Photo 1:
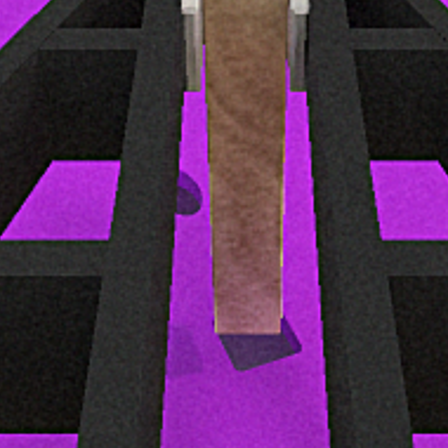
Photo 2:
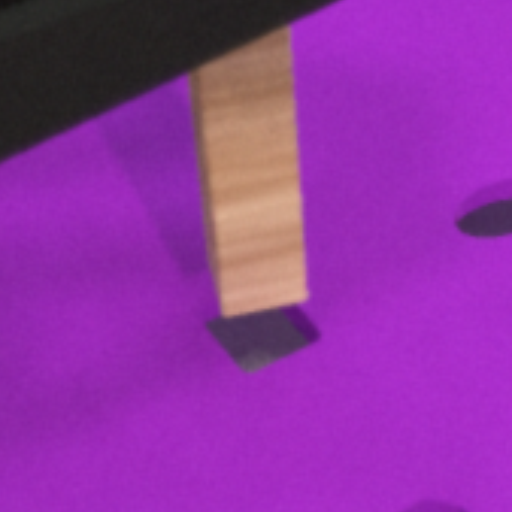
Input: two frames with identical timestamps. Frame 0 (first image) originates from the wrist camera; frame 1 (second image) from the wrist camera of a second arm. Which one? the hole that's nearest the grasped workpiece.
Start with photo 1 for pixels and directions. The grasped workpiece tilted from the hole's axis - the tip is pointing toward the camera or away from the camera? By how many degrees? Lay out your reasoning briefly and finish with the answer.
If it were straight, the grasped workpiece would be seen about 44° from end-on
It's seen about 34° from end-on
Its top leans 44 - 34 = 10° toward the camera, so its tip points away from the camera
Answer: 10° away

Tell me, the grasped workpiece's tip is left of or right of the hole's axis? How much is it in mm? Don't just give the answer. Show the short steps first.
Tip at (247, 305), hole at (256, 335)
Gap along the axis ≈ 5.0 mm
Pushed straight in, it lands at (246, 338)
Its miss has a component of 9.7 px left
Scale that way ≈ 9.09 px/mm
Offset = 9.7 / 9.09 = 1.1 mm
Answer: 1.1 mm left

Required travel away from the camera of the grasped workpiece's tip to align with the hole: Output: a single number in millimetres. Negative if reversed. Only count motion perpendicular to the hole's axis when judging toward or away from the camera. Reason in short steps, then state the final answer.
Photo 1: tip at (247, 305), hole at (256, 335)
Photo 2: tip at (256, 276), hole at (258, 323)
Let g be the gap along the axis, d the offset away from photo 1's camera, and s the offset to the right in photo 1
s ≈ -1.1 mm
In photo 1 it looks 3.0 mm out along the axis: 0.68 g + 0.74 d = 3.0
In photo 2 it looks -0.8 mm across the axis (right is positive): 0.95 d + 0.32 s = -0.8
Solving: g = 4.9 mm, d = -0.5 mm
Answer: 0.5

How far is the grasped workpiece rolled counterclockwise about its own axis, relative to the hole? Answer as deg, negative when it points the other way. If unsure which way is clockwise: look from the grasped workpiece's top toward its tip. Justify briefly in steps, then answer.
Across its tip, its midline runs from (215, 305) to (280, 305)
Matched to the hole, that would run from (217, 316) to (277, 294)
So it's rolled about 23° clockwise
Answer: -23

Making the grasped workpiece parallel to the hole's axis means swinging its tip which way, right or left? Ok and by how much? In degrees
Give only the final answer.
1° left

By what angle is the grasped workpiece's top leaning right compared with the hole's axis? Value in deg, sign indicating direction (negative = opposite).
-1

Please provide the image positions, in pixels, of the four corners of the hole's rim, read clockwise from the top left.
(209, 319), (274, 299), (304, 351), (237, 373)

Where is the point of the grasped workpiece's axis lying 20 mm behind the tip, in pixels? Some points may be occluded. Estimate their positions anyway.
(246, 182)

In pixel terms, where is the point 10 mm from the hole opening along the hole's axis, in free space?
(258, 267)

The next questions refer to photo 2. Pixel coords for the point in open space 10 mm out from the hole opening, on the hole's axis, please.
(272, 247)

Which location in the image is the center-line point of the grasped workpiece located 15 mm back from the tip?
(246, 156)

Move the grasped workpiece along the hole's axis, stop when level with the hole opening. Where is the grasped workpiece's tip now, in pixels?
(249, 314)

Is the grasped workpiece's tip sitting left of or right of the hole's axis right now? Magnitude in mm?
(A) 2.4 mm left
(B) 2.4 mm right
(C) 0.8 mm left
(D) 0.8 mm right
C
